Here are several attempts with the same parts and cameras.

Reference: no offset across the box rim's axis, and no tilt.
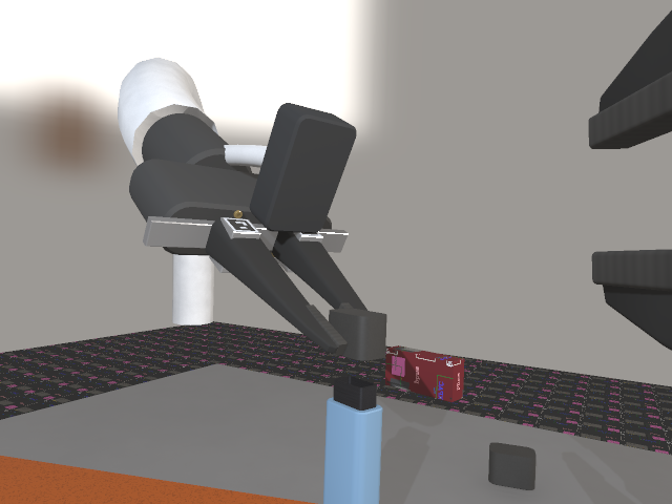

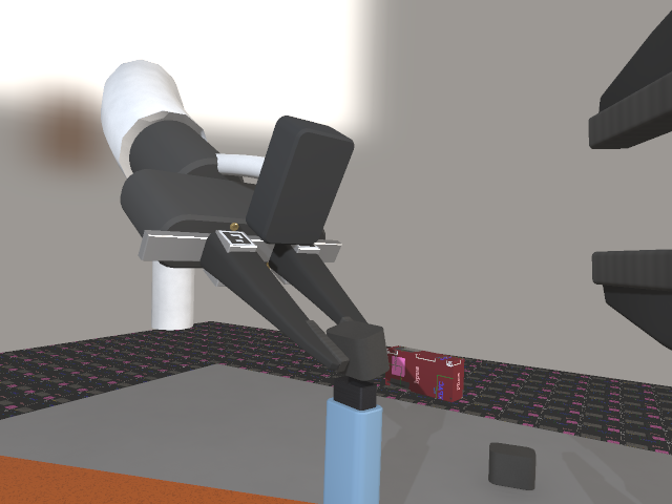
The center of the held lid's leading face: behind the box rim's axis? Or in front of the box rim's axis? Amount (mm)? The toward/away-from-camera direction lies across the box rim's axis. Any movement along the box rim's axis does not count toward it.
1.7 mm behind
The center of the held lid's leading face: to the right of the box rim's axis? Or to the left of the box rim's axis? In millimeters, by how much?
2.4 mm right
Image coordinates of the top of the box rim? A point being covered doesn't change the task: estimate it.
(355, 381)
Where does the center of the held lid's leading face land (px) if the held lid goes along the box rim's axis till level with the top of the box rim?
(360, 380)

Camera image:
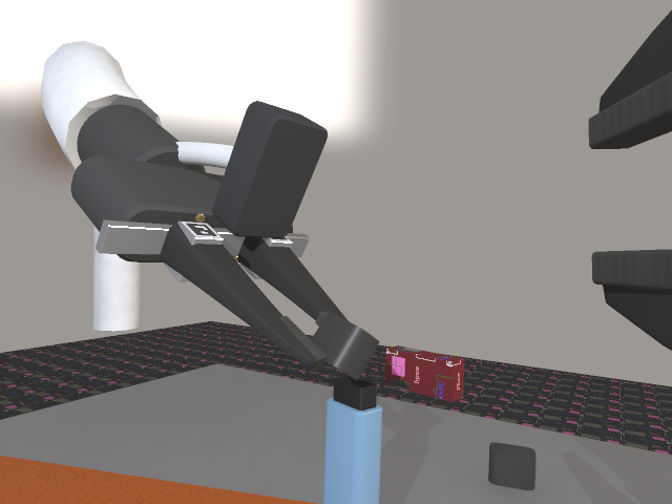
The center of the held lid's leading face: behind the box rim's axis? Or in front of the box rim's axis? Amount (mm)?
10.2 mm in front
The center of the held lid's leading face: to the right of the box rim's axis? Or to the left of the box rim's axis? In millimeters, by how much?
11.2 mm left
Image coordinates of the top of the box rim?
(355, 381)
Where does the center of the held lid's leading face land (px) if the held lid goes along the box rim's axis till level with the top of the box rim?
(329, 386)

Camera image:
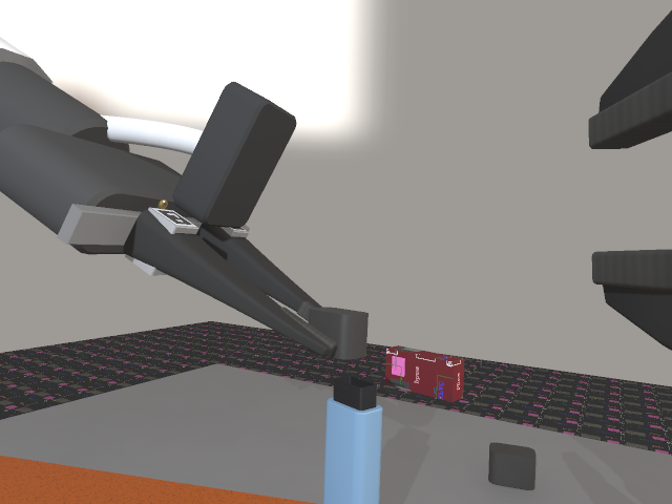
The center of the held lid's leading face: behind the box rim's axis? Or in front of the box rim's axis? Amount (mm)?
3.5 mm in front
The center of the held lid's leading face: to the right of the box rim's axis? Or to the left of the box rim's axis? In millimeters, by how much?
9.2 mm left
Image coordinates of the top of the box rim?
(355, 381)
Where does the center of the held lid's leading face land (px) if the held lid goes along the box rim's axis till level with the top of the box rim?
(334, 382)

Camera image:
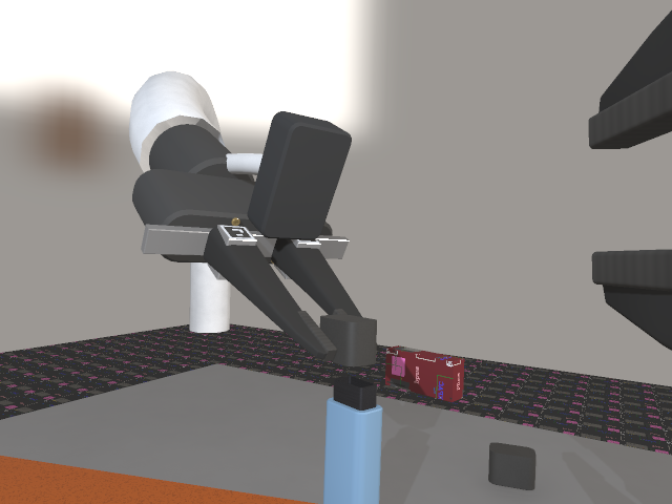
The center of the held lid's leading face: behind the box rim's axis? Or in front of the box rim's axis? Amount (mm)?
1.0 mm in front
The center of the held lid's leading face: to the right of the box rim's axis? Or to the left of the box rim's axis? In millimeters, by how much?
4.1 mm left
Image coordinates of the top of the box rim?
(355, 381)
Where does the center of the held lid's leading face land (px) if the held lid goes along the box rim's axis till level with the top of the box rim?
(346, 381)

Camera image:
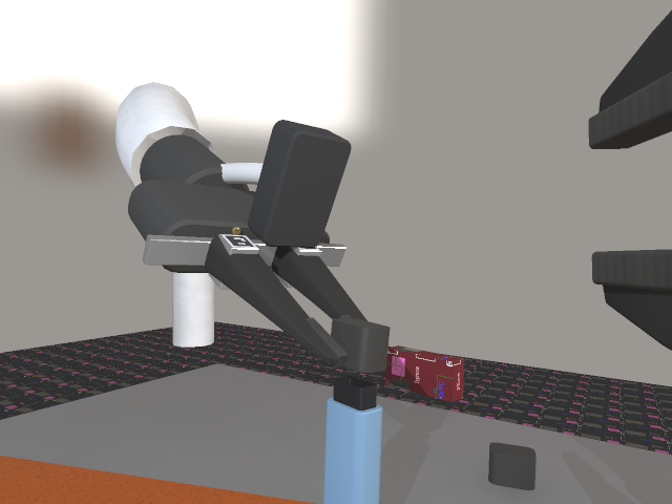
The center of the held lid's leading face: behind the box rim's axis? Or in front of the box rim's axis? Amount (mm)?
0.1 mm in front
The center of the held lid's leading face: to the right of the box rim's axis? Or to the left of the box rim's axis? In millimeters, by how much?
0.4 mm right
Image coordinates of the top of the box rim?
(355, 381)
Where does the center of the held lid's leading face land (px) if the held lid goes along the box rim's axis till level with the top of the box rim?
(355, 381)

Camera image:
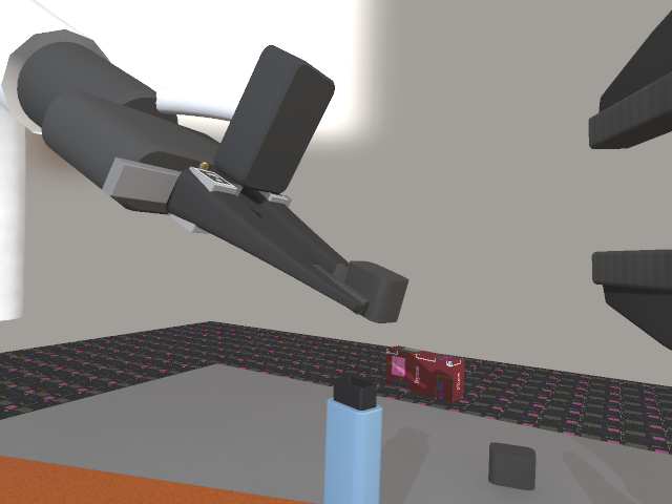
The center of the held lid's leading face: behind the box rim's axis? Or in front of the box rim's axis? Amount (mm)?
4.4 mm in front
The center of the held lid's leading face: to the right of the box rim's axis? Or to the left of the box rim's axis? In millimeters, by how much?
4.6 mm right
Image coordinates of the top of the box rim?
(355, 381)
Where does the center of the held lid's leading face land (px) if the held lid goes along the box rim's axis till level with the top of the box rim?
(365, 384)

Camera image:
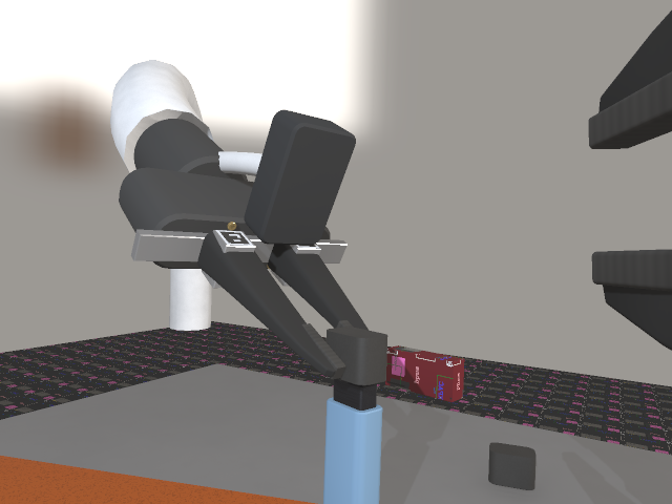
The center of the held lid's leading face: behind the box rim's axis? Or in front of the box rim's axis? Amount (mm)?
12.0 mm in front
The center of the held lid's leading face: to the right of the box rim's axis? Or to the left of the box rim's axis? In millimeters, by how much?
0.1 mm left
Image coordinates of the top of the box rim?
(355, 381)
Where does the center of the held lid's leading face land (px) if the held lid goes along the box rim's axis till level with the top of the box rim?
(354, 389)
